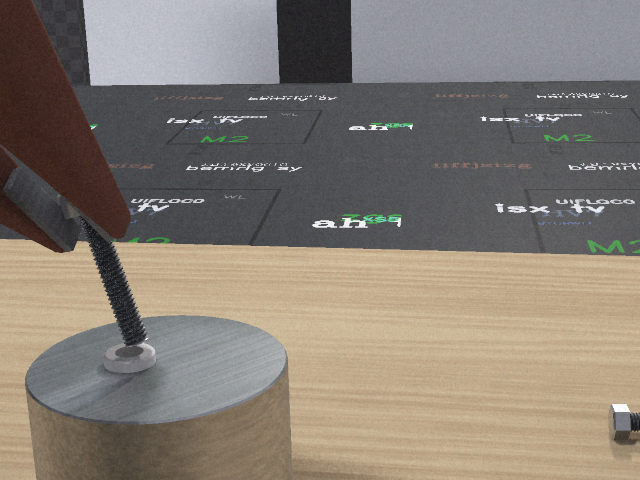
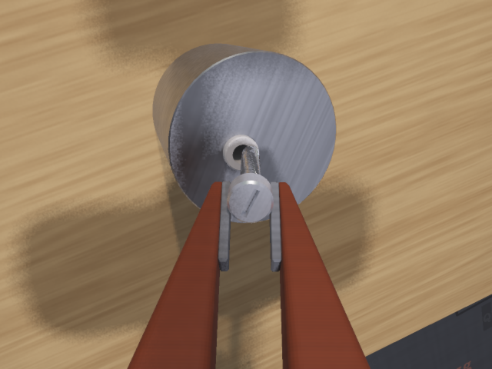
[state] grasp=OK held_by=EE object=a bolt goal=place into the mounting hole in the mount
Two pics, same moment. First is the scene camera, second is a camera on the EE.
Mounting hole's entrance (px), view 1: (129,351)
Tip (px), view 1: (137,343)
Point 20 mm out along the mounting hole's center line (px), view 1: (120,254)
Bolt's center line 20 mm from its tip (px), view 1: (102,246)
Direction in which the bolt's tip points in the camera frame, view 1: [0.31, 0.94, 0.16]
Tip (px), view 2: (250,154)
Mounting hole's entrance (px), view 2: (242,154)
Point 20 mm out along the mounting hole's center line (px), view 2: (266,178)
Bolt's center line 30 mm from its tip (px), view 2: (250,198)
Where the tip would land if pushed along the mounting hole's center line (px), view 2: (248,152)
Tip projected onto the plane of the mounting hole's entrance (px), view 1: (138,352)
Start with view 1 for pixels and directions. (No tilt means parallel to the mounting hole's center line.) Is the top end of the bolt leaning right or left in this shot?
Left.
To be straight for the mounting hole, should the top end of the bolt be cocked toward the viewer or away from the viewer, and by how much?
Toward the viewer, 11°
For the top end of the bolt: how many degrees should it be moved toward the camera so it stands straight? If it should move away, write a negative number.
+11°
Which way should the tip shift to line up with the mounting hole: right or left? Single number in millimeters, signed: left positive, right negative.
+1.7
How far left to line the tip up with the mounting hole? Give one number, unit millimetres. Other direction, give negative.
+1.7
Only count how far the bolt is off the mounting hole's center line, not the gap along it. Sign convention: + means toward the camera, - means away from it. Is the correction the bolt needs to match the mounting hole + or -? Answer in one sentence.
The correction is -.
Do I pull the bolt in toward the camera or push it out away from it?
Push it out away from the camera, 0.7 mm.
